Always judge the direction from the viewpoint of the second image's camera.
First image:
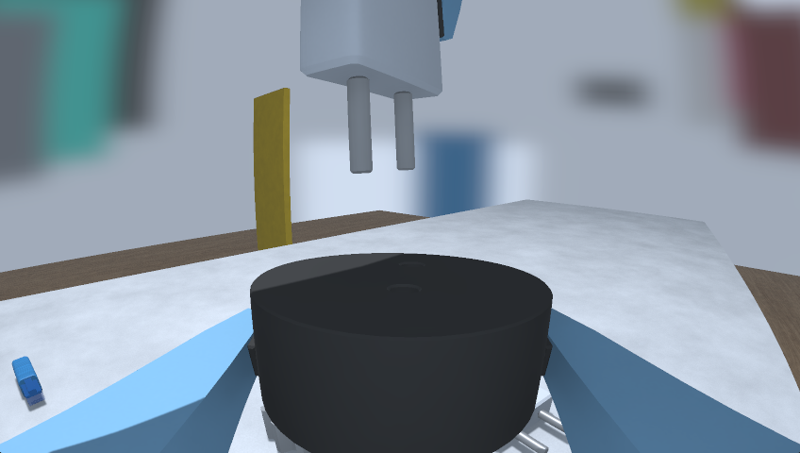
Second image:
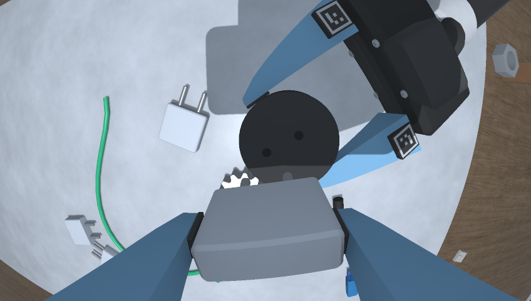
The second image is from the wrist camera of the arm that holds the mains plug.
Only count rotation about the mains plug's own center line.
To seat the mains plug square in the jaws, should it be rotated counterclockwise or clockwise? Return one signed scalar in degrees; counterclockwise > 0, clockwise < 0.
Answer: -6
